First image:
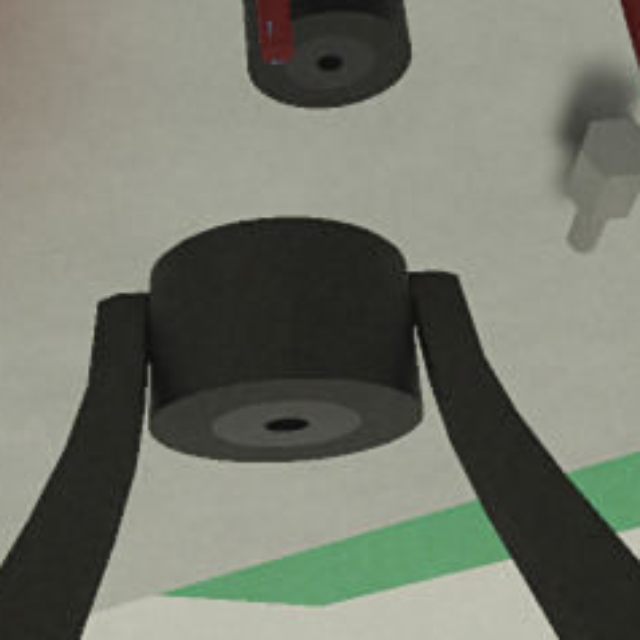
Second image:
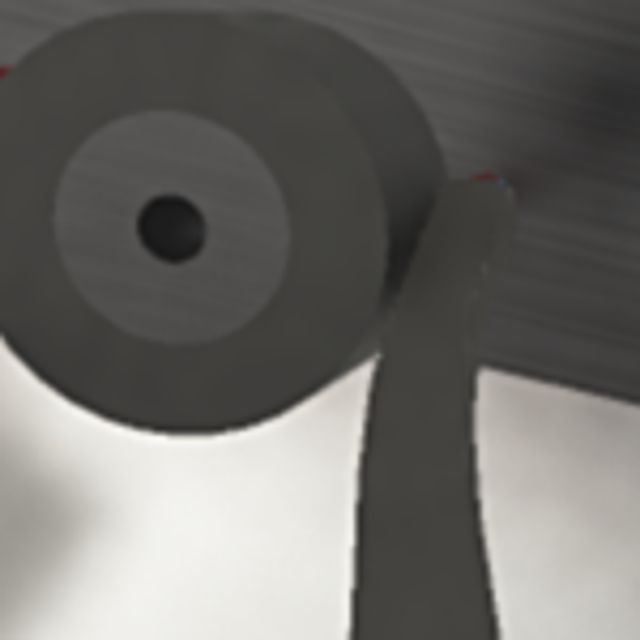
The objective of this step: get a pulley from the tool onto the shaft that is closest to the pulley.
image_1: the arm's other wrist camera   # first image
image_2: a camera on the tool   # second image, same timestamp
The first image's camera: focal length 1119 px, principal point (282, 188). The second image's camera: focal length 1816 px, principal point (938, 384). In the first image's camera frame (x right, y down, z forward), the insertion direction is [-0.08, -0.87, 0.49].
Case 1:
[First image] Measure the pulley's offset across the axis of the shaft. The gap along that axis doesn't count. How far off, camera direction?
7.3 mm too far from the camera.
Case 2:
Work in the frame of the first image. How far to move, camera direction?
7.3 mm toward the camera.
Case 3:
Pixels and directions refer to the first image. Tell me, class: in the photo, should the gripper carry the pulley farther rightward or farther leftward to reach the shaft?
It should carry it farther rightward.
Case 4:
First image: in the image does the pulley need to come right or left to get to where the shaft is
right
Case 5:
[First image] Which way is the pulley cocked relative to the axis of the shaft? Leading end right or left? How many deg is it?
Right, 1 degree
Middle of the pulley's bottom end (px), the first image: (278, 273)
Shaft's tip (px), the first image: (277, 54)
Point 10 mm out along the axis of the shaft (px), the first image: (283, 114)
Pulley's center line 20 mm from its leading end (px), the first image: (286, 420)
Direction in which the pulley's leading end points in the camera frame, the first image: [-0.05, -0.87, 0.49]
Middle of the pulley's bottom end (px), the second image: (265, 201)
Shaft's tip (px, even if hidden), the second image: (356, 240)
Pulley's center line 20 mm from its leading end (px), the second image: (175, 228)
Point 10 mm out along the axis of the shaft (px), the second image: (323, 252)
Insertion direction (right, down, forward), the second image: [0.02, -0.20, 0.98]
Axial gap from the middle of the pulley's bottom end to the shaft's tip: 30.1 mm
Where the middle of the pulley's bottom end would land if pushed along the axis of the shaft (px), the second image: (373, 171)
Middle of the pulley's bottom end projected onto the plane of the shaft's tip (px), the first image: (262, 85)
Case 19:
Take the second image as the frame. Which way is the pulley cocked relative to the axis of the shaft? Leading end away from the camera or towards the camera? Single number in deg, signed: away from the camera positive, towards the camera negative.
1
